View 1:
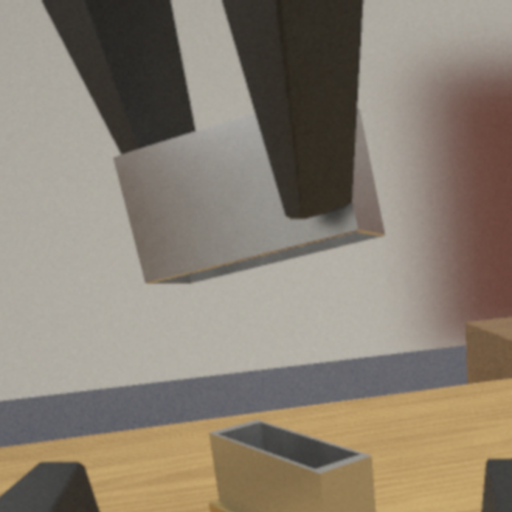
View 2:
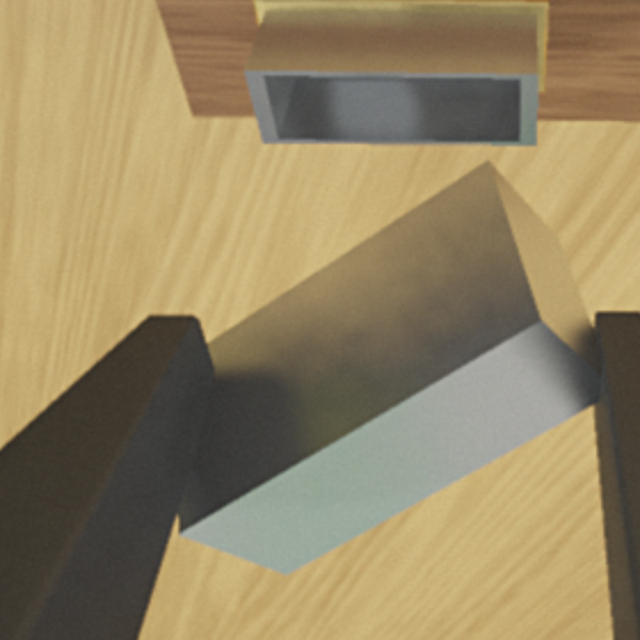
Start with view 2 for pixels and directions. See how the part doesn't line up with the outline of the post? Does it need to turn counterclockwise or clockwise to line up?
clockwise

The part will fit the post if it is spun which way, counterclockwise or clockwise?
clockwise

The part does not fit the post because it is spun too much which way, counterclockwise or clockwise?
counterclockwise

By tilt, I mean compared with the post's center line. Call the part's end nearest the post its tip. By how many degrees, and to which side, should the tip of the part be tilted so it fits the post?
13° to the right

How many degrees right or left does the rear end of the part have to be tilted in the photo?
13° left.

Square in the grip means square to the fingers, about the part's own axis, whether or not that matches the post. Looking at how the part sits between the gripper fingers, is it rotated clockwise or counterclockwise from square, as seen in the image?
Counterclockwise

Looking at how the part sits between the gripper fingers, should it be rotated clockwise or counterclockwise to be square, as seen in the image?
Clockwise

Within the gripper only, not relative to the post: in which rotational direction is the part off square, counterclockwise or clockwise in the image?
Counterclockwise

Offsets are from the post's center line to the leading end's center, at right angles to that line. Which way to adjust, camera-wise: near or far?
Near.

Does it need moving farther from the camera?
No.

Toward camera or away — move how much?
1 mm toward the camera.
